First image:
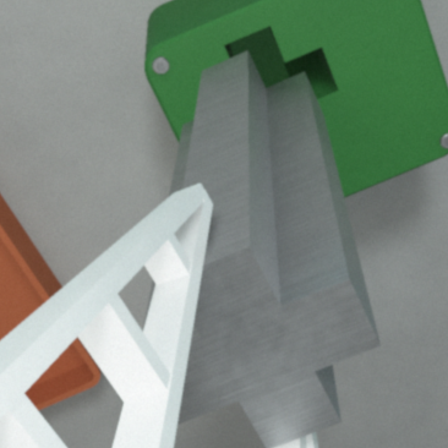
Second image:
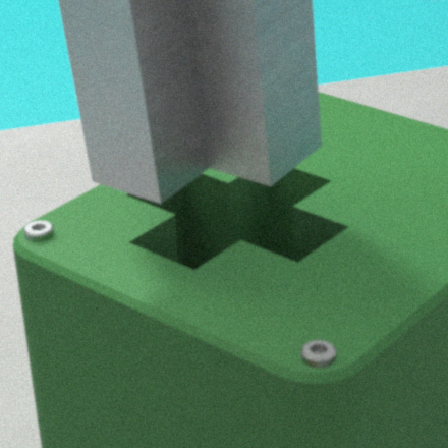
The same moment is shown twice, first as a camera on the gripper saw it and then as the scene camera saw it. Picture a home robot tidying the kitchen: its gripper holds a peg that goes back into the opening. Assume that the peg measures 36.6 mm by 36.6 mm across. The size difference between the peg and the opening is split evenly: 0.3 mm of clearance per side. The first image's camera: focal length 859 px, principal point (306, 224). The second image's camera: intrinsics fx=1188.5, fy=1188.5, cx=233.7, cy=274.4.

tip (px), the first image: (253, 119)
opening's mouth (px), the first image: (271, 93)
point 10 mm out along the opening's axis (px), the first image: (275, 104)
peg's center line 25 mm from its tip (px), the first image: (254, 153)
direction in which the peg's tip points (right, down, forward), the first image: [-0.06, -0.44, 0.89]
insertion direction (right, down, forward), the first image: [-0.15, -0.44, 0.89]
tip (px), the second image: (201, 139)
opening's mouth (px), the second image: (234, 210)
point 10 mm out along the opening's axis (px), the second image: (232, 157)
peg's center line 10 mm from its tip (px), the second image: (194, 81)
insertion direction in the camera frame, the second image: [0.02, 0.85, 0.53]
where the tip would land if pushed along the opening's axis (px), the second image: (205, 226)
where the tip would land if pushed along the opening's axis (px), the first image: (248, 101)

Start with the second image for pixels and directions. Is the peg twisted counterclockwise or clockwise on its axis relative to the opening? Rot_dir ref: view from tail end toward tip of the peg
counterclockwise

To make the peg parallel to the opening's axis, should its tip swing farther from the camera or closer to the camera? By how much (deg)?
2° closer

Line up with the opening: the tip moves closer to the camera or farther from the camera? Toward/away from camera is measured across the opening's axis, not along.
farther

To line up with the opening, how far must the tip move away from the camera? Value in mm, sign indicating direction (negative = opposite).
5.1

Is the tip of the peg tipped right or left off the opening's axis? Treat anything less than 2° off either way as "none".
right

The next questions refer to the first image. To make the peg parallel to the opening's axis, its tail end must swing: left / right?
right
